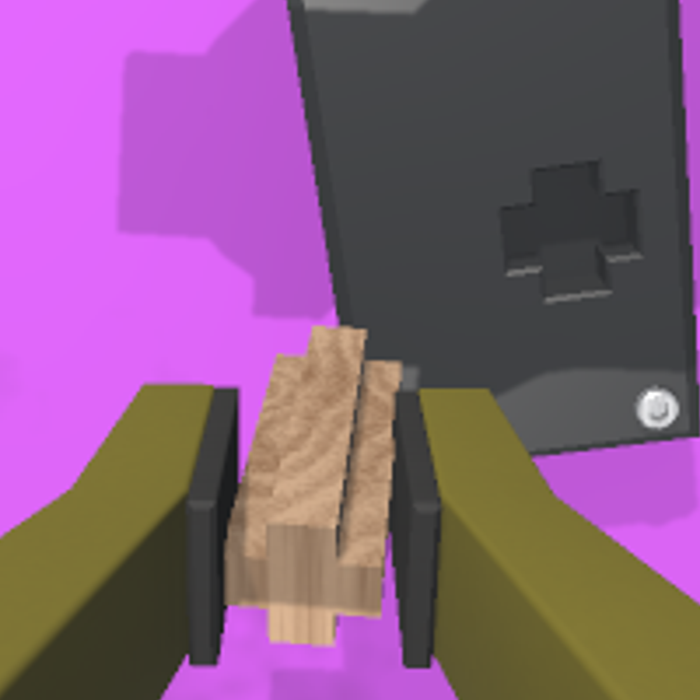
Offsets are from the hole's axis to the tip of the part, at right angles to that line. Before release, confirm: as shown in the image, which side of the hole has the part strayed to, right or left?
Left
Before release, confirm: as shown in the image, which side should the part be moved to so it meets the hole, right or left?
Right
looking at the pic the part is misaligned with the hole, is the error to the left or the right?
to the left
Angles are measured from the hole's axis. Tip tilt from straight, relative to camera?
10° toward the camera.
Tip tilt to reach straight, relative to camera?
10° away from the camera.
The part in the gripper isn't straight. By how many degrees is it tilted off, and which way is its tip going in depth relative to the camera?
10°, tip toward the camera
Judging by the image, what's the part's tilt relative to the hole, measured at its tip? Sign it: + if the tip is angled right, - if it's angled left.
7°
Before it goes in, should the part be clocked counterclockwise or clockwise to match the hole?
counterclockwise
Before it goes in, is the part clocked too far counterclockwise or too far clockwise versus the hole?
clockwise
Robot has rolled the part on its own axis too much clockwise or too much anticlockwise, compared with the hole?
clockwise
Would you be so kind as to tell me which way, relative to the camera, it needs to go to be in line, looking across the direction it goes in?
Toward the camera
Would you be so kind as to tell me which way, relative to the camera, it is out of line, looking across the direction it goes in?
Away from the camera
